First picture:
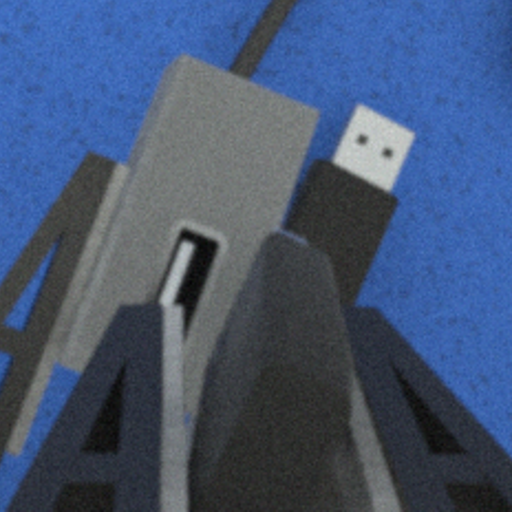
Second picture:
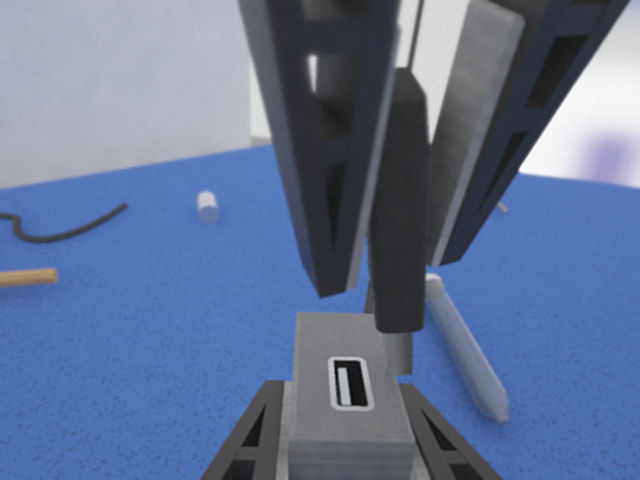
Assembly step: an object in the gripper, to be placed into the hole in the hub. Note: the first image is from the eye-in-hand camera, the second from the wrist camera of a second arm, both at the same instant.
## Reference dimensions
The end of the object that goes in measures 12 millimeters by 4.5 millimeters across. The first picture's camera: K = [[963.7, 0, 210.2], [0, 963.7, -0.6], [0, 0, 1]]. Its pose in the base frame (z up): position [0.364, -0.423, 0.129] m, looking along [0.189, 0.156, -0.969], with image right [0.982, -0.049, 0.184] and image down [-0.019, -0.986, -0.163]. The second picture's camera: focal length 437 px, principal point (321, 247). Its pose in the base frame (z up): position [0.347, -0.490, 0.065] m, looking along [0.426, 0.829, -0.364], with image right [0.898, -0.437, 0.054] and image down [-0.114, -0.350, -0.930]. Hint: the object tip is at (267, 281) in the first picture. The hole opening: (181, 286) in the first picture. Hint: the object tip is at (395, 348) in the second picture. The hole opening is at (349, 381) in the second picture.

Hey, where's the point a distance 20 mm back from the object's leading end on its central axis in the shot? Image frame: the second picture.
(393, 258)
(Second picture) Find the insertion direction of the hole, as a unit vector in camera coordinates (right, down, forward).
[-0.05, 0.94, 0.34]
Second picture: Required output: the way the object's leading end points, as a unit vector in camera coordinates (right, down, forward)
[0.11, 0.81, 0.57]
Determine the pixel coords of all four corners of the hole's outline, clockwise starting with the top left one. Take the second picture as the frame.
(333, 359), (360, 360), (368, 407), (337, 406)
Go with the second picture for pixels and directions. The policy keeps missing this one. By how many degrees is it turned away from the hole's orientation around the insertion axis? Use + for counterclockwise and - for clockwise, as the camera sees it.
-2.5°
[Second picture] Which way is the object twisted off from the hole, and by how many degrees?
Clockwise, 2.5°
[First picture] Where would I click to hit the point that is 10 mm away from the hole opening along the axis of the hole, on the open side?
(196, 296)
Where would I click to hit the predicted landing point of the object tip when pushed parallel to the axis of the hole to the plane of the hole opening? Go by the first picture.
(259, 278)
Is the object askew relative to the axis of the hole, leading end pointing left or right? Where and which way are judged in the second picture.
right
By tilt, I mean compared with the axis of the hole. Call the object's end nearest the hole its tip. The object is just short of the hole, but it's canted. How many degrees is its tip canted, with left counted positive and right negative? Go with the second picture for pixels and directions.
-6.3°
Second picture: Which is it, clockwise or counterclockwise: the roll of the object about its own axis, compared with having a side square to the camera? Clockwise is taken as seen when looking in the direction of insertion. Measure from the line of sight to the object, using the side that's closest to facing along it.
counterclockwise
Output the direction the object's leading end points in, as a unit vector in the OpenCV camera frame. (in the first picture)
[0.06, 0.01, 1.00]
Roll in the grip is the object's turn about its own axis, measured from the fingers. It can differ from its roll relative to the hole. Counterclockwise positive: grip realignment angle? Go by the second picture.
+23.2°
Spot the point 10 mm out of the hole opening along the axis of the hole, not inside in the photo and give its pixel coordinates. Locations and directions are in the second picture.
(353, 330)
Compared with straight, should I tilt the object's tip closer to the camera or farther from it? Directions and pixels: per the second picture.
Closer to the camera.
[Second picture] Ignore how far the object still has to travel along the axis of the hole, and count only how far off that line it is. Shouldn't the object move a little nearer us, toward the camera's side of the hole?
Yes
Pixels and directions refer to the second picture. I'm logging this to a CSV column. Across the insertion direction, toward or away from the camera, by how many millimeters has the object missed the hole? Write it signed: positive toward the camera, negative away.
-5.6
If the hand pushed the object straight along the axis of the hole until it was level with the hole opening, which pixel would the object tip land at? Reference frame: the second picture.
(392, 368)
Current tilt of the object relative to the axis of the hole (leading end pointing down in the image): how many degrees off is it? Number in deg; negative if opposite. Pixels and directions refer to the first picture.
-10.2
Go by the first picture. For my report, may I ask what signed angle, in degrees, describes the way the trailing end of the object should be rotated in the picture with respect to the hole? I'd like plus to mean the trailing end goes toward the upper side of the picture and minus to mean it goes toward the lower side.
+10.2°
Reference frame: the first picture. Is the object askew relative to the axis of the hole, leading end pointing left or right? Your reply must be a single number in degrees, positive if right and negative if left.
+14.2
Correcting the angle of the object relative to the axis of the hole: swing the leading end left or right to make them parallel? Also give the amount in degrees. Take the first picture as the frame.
14.2° left
